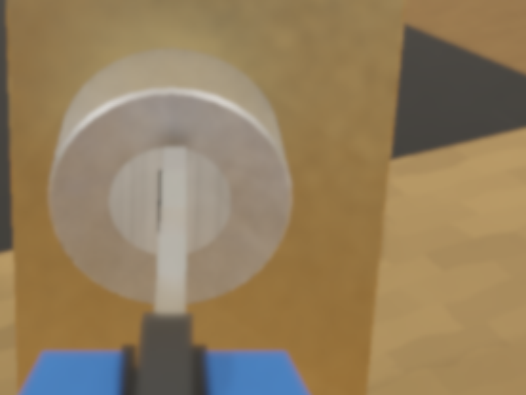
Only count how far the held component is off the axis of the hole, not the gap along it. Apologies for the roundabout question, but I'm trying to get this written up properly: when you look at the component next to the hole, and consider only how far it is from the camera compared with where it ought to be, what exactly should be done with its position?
Move it farther from the camera
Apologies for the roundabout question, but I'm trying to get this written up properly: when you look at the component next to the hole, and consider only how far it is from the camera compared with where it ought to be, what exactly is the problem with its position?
It's too close to the camera
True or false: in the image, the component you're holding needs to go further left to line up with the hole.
True
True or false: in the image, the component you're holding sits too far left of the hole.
False
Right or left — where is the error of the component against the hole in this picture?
Right
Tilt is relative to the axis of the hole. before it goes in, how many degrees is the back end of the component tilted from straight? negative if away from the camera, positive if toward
-2°
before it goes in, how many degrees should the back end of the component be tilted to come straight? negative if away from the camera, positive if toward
+2°
